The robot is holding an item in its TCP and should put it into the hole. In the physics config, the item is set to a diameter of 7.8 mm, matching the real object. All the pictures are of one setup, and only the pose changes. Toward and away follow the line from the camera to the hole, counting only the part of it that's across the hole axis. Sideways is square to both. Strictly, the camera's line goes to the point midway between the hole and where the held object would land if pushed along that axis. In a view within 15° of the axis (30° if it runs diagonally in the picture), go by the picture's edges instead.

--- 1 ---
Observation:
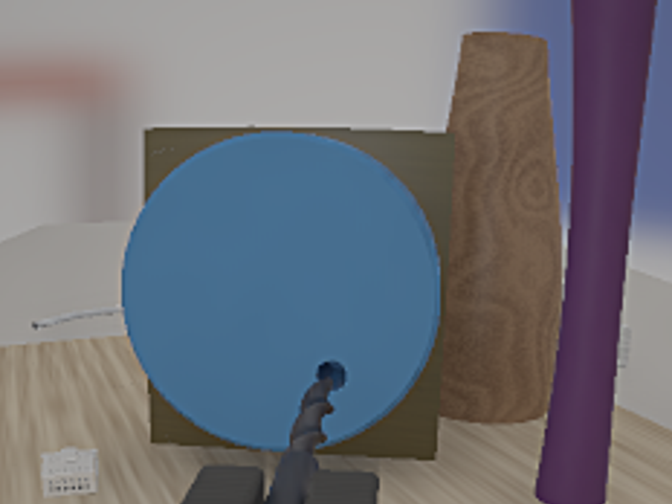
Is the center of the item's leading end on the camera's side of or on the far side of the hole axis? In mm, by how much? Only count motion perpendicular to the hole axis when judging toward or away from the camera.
Camera's side, 1.4 mm
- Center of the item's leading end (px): [322, 390]

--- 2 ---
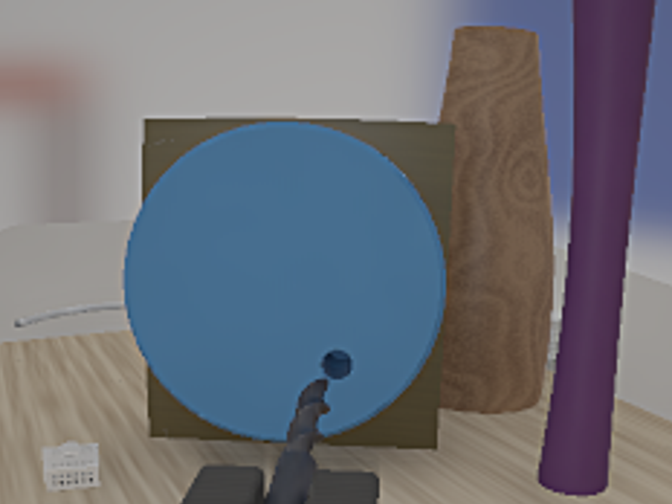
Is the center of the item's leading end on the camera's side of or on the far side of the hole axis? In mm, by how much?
Far side, 2.0 mm
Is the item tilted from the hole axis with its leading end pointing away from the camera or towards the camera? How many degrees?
0 deg
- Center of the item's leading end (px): [317, 390]

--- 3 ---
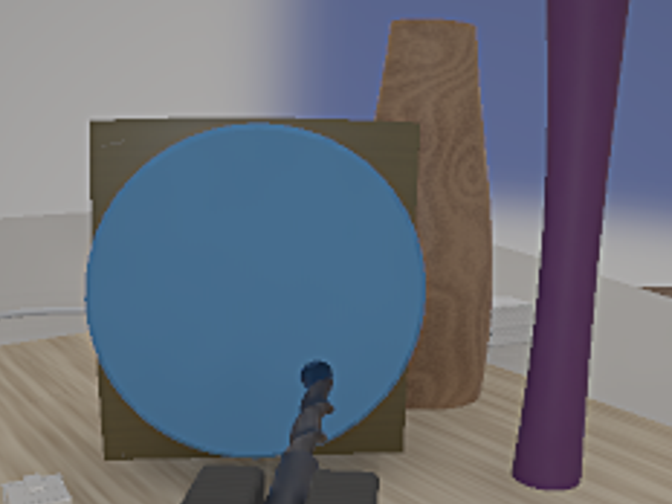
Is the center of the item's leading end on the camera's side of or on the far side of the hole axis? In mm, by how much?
0.0 mm
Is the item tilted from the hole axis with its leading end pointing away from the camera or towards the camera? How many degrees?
Away, 5 deg
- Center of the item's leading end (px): [322, 390]

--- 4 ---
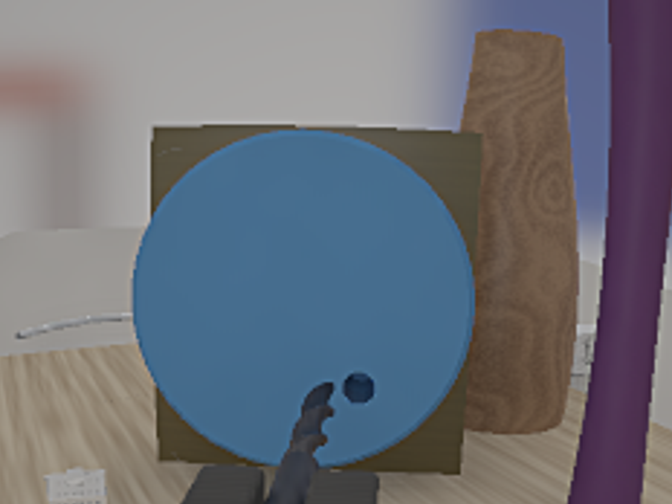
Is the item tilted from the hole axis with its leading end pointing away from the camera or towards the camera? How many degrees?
0 deg
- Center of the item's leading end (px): [323, 394]

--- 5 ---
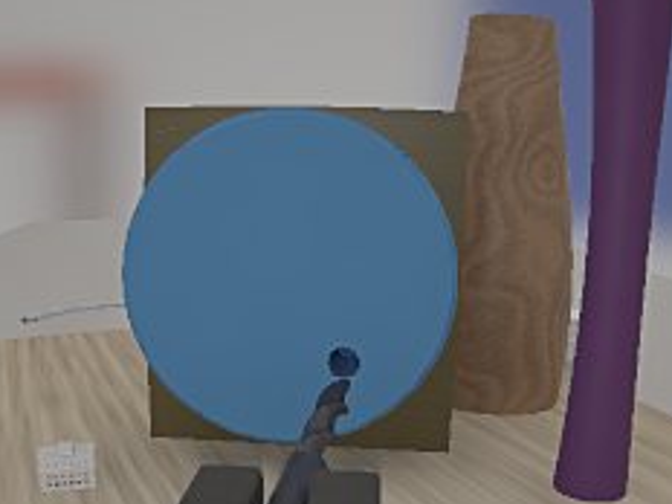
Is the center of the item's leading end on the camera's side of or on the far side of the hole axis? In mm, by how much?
Far side, 4.0 mm
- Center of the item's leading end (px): [339, 391]

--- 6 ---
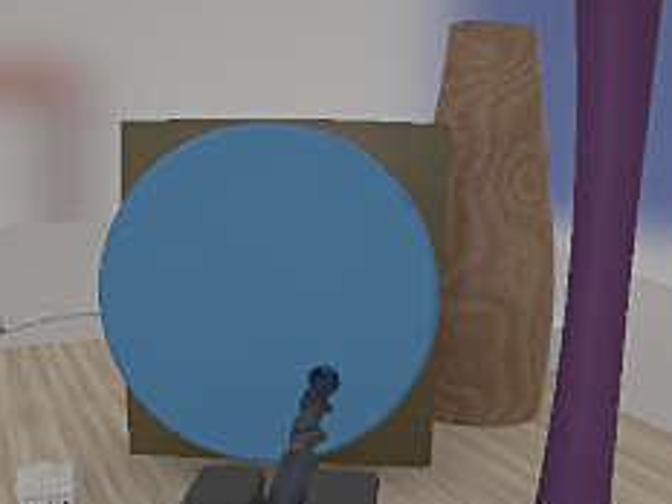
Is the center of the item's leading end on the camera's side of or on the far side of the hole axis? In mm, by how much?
0.0 mm
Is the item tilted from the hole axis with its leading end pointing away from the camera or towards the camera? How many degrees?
0 deg
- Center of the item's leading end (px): [321, 389]
